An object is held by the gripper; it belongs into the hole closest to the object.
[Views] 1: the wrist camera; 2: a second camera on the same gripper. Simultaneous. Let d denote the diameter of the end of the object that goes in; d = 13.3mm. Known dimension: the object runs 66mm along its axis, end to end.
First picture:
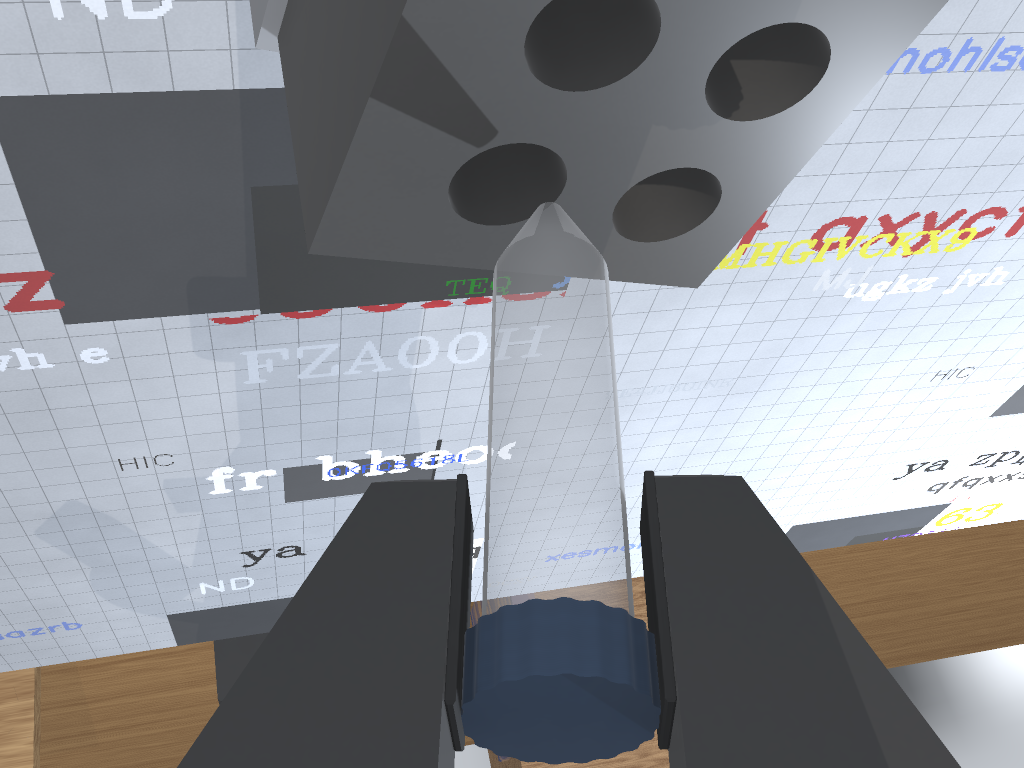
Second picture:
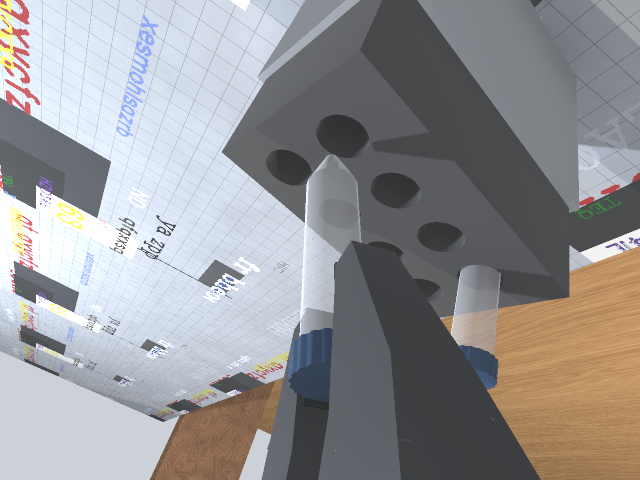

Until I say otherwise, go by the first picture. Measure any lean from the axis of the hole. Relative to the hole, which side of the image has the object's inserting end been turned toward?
Right
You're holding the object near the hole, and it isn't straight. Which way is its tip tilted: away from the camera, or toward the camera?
away
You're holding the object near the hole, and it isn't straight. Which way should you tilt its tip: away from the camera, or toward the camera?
toward
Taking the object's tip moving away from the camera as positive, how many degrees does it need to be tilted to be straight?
-15°
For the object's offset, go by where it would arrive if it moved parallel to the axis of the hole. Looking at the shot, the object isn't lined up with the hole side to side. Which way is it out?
Right
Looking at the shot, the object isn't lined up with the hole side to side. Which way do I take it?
Left
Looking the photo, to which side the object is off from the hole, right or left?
Right
